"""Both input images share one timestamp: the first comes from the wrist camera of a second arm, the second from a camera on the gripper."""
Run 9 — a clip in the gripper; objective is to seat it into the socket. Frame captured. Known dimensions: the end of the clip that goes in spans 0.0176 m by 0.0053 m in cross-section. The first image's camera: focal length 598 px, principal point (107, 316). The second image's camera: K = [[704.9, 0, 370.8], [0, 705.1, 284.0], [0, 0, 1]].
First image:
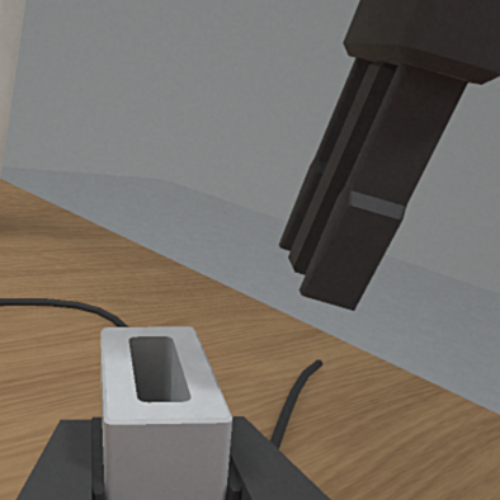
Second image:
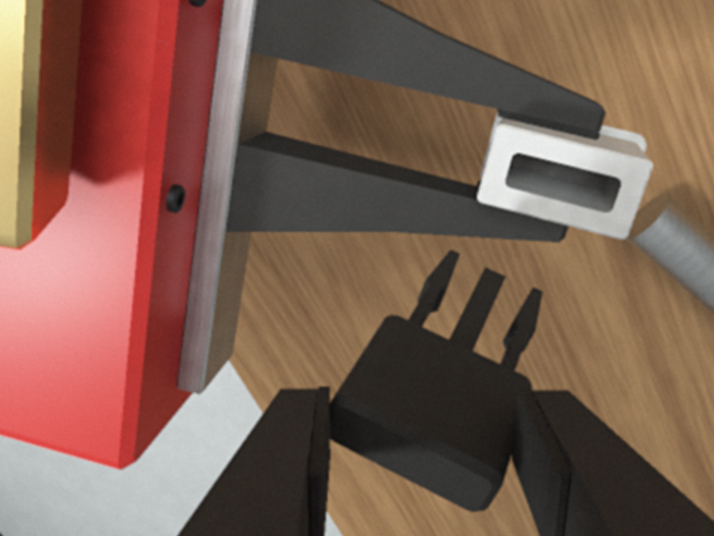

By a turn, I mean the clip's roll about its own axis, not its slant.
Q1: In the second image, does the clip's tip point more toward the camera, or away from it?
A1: away

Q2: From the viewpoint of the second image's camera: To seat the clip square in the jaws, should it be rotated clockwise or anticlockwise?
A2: anticlockwise

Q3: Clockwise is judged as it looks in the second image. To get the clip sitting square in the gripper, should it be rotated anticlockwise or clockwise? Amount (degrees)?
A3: anticlockwise, 15 degrees

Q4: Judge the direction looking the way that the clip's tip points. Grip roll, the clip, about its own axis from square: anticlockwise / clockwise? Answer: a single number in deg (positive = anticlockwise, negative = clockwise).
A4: -15

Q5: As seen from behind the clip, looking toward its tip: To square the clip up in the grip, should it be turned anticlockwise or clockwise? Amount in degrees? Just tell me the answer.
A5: anticlockwise, 15 degrees
